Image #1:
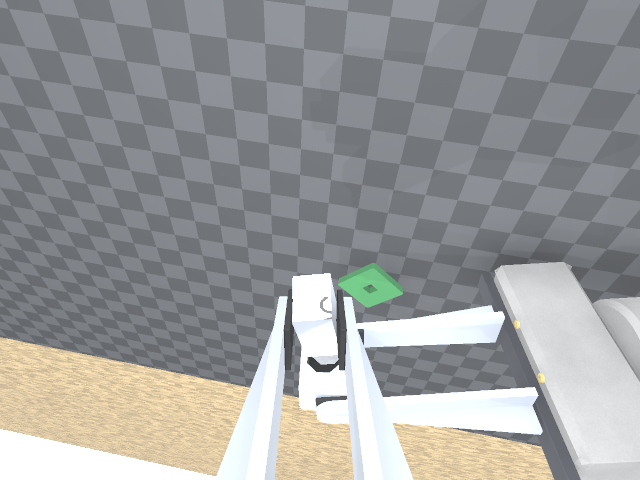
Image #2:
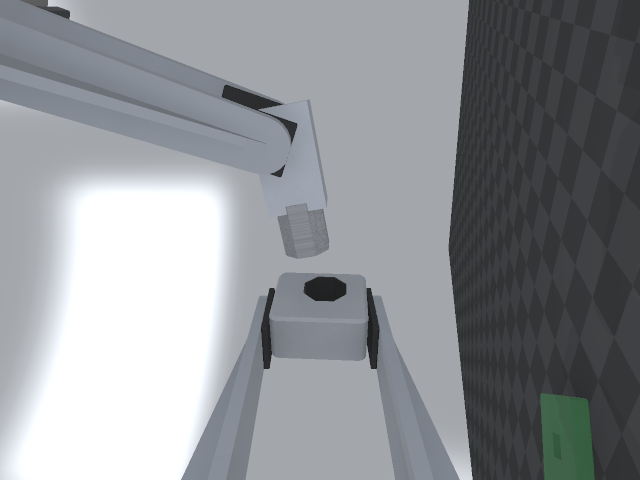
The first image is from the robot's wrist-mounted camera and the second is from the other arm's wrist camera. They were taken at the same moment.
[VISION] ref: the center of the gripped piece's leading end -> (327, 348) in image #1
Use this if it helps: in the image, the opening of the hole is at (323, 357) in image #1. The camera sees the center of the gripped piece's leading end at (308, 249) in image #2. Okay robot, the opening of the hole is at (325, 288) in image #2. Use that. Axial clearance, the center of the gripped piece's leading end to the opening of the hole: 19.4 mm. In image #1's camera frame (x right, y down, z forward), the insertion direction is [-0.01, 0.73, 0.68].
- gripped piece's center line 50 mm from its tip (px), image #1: (313, 302)
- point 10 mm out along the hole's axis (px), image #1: (323, 347)
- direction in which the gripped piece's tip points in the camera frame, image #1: [0.14, 0.59, 0.80]
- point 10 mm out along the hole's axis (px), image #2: (325, 268)
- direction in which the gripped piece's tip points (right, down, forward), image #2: [0.18, 0.93, 0.32]
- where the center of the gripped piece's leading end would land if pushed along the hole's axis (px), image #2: (309, 290)
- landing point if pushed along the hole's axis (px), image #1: (326, 368)
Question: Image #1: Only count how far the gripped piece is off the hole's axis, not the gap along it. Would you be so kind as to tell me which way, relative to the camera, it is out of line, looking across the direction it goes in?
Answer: Toward the camera
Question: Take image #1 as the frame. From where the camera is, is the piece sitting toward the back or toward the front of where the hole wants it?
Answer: front
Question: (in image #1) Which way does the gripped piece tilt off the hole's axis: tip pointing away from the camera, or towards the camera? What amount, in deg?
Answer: away, 11 deg
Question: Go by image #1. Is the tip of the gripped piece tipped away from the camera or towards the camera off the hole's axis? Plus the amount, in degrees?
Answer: away, 11 deg
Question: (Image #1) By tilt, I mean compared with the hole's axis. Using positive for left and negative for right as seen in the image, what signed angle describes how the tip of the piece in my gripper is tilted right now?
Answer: -8°
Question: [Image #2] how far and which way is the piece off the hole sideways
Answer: 6.8 mm left
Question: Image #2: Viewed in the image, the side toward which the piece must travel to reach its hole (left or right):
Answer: Right
